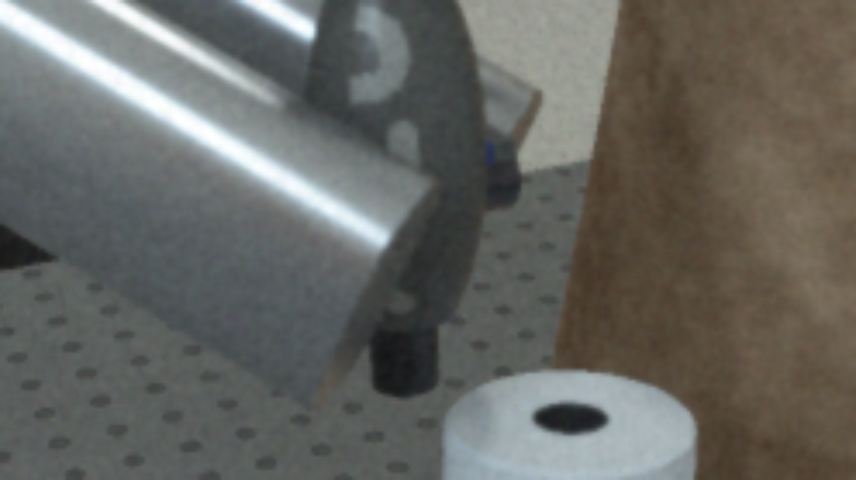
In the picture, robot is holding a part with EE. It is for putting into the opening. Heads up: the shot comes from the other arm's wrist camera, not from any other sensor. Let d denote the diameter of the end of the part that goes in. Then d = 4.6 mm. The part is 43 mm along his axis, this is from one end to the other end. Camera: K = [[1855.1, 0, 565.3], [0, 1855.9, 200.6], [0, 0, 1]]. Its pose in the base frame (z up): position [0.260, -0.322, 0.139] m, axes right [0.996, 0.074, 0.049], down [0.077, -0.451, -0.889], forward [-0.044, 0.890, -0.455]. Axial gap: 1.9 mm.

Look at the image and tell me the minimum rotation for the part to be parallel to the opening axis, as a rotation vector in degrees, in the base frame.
[-1, 2, 0]
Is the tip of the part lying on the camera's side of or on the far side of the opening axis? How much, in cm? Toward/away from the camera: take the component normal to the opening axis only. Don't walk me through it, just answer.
far side, 0.1 cm
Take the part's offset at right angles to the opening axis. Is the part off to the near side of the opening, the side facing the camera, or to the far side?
far
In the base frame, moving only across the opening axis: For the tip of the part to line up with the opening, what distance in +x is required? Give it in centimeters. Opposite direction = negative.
1.1
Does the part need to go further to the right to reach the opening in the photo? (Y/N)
Y
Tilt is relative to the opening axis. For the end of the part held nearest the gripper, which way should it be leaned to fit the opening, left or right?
right
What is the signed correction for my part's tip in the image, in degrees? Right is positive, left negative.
-2.0°
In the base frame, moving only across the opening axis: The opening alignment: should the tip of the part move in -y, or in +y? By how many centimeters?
0.0 cm
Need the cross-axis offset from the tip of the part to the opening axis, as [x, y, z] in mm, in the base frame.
[11.3, -0.1, 0.4]
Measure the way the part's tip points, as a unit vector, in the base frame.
[0.07, -0.14, -0.99]
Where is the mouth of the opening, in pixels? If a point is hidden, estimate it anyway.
[570, 418]
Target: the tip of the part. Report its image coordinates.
[405, 383]
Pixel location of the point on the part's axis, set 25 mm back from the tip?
[390, 23]
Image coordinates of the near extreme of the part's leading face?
[403, 397]
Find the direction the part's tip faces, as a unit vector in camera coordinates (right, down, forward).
[0.01, 0.95, 0.32]
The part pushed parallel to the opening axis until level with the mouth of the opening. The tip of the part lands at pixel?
[405, 409]
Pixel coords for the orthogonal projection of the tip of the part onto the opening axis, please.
[571, 392]
